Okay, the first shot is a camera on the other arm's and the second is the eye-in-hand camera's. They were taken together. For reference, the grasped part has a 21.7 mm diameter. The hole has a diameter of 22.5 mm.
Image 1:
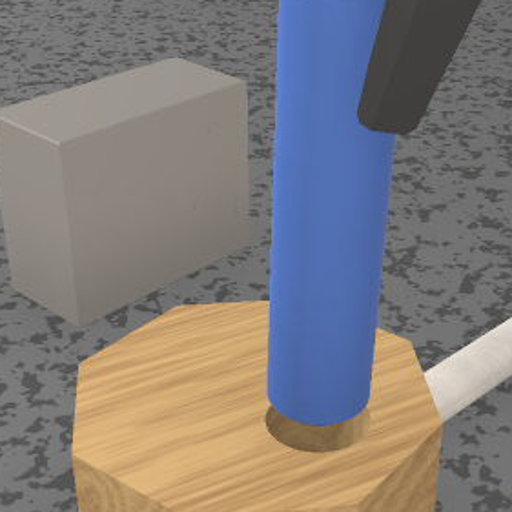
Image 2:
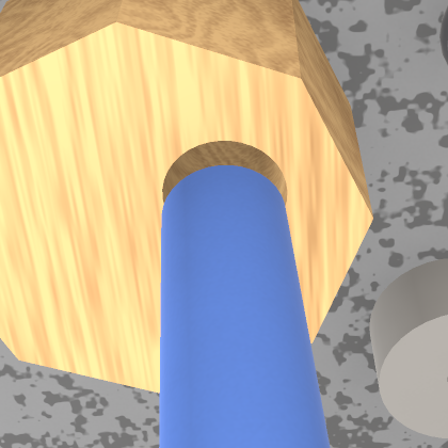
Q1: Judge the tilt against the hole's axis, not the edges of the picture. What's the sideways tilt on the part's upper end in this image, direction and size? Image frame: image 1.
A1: Right, 2°

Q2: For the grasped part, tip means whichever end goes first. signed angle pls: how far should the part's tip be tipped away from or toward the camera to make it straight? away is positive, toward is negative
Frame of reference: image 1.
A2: -3°
